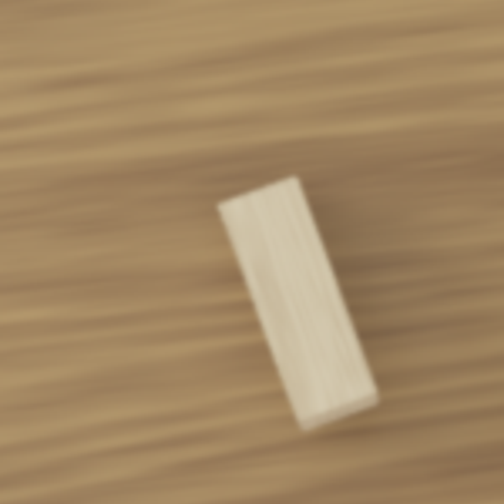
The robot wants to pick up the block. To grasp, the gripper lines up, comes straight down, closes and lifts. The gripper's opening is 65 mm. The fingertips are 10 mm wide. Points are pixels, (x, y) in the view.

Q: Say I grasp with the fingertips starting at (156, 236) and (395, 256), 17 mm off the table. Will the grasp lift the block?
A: Yes.
